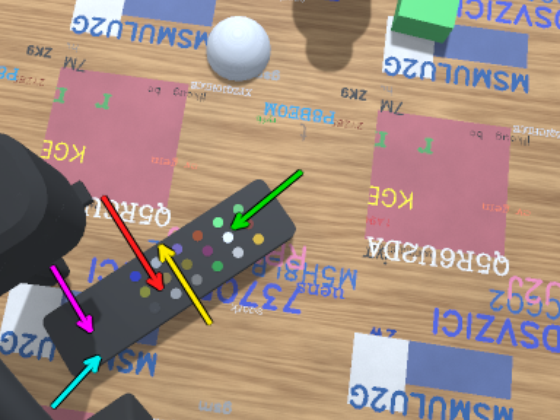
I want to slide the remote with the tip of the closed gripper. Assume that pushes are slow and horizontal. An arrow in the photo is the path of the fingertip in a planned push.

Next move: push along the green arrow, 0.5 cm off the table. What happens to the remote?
It slides along with almost no turn.
